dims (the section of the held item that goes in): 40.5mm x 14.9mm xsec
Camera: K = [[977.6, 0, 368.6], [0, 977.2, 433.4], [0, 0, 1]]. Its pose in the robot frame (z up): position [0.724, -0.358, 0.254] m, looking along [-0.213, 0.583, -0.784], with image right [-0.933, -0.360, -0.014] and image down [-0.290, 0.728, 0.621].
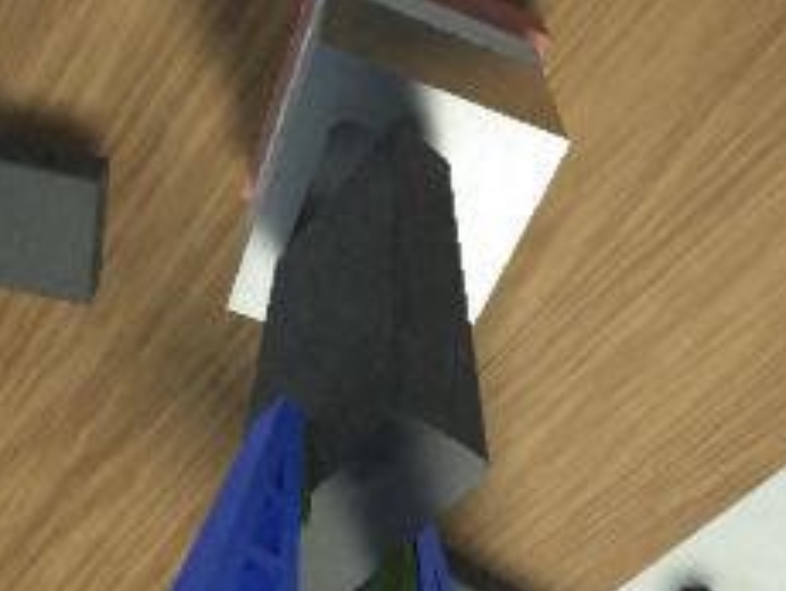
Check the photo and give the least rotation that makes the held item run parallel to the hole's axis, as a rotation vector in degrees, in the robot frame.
[0, 0, 0]
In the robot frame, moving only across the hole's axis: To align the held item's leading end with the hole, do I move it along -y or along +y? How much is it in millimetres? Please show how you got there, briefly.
Move right ≈ -3.9 mm, along [-0.96, -0.29, 0.00]
Move farther from the camera ≈ 2.6 mm, along [-0.29, 0.96, 0.00]
y: -3.9 × -0.29 + 2.6 × 0.96 = 3.6 mm
So: 3.6 mm +y
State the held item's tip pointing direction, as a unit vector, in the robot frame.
[0.00, 0.01, -1.00]
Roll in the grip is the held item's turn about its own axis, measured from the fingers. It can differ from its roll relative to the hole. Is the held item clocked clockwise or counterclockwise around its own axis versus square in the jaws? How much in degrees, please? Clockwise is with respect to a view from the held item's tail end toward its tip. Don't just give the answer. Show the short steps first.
Across its tip, its midline runs from (330, 196) to (388, 239)
Square in the fingers, that would run from (332, 194) to (386, 242)
So it's rolled about 5° counterclockwise
So: 5° counterclockwise
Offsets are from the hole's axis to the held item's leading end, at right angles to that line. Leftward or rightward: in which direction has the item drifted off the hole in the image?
Rightward
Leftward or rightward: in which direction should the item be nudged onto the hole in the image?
Leftward
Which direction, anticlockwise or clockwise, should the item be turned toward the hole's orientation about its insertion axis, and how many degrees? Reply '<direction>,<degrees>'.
anticlockwise,18
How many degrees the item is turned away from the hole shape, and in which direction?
18° clockwise
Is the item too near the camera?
Yes
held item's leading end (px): (359, 218)
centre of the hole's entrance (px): (339, 228)
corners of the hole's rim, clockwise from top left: (335, 115), (420, 147), (342, 325), (266, 300)
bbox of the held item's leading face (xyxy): [270, 117, 455, 307]
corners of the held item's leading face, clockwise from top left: (396, 117), (455, 165), (327, 307), (270, 267)
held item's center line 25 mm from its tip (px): (356, 279)
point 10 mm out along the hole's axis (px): (337, 251)
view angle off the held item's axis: 26°
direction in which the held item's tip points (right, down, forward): [0.01, -0.61, 0.79]
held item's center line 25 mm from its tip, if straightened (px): (356, 280)
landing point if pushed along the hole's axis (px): (359, 217)
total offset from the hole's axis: 4.7 mm
